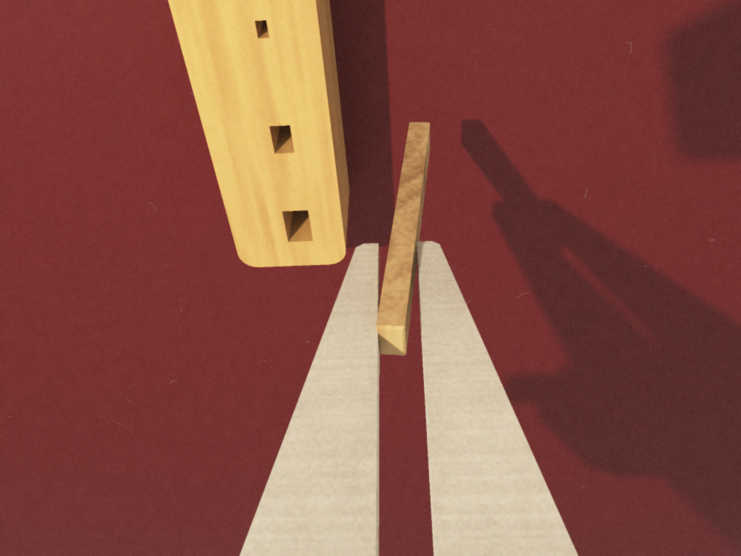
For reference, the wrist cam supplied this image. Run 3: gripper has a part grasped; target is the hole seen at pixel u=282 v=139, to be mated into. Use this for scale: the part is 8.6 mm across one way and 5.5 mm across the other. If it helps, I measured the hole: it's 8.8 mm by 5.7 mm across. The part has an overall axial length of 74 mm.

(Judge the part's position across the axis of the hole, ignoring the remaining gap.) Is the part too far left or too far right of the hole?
right
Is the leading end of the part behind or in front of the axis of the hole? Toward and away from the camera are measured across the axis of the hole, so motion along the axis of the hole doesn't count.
In front
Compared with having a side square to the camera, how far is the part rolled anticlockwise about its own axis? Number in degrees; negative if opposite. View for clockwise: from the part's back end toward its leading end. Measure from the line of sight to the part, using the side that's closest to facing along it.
7.5
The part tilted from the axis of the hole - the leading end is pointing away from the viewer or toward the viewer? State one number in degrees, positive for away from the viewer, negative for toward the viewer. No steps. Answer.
-1.1
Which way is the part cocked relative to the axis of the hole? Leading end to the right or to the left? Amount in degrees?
Right, 6.6 degrees
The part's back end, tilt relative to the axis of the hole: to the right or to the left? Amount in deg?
Left, 6.6 degrees
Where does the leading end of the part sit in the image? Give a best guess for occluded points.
x=419, y=135
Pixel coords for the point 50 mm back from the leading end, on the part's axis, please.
x=402, y=258
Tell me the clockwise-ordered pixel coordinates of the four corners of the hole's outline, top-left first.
x=269, y=126, x=289, y=125, x=294, y=152, x=274, y=153
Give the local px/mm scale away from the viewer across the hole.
3.1
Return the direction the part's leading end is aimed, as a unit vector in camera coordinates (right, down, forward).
[0.13, -0.70, 0.71]
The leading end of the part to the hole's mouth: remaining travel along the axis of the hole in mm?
1.4 mm
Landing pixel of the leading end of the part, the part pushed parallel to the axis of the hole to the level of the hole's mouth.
x=419, y=132
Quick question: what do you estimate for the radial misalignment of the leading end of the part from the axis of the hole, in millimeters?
38.2 mm
